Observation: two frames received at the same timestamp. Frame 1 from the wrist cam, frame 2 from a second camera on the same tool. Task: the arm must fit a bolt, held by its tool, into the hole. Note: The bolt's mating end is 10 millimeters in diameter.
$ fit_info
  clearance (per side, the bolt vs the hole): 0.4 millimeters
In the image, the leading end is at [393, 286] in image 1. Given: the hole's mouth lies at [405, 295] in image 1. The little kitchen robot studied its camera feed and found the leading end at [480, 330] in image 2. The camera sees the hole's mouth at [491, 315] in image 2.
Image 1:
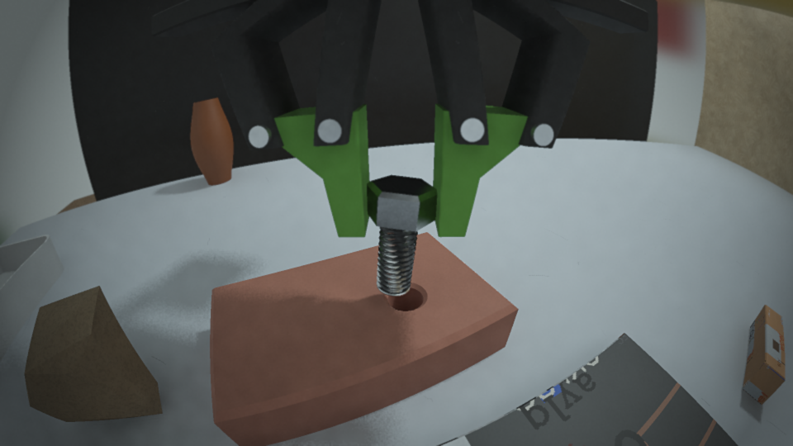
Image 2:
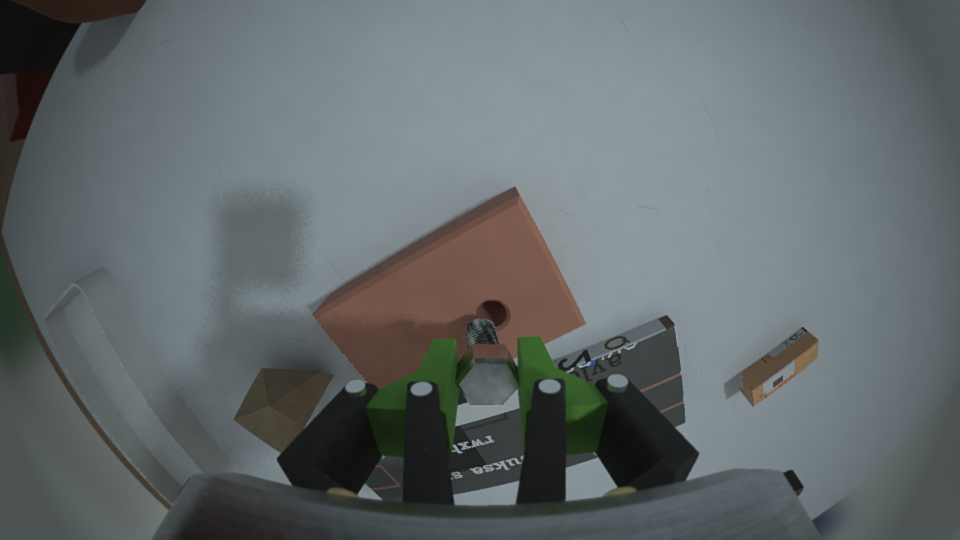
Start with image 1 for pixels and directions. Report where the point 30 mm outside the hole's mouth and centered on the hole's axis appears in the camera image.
[406, 205]
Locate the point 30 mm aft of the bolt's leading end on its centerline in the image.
[403, 185]
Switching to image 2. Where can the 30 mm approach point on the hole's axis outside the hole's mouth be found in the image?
[491, 368]
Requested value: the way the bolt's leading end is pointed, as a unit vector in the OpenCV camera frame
[-0.07, -0.33, 0.94]
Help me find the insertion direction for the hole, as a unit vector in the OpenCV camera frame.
[0.02, -0.37, 0.93]
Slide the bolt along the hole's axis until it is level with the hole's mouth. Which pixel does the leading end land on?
[481, 321]
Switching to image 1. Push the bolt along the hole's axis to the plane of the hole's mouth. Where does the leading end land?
[393, 300]
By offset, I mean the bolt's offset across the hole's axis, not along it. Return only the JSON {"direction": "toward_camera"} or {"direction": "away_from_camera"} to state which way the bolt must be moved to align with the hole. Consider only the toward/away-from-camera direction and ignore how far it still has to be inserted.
{"direction": "away_from_camera"}
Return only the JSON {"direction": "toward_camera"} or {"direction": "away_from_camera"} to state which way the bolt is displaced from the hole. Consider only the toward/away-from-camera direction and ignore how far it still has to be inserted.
{"direction": "toward_camera"}
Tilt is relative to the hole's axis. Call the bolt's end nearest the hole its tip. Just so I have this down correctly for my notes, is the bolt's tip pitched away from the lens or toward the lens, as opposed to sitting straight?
Toward
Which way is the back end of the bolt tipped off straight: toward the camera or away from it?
The back end is tipped away from the camera.
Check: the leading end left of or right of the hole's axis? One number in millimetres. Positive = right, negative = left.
-3.6
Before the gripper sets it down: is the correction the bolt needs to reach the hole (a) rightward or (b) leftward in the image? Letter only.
a
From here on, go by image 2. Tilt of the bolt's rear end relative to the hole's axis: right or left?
Right
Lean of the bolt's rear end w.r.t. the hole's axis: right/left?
Right
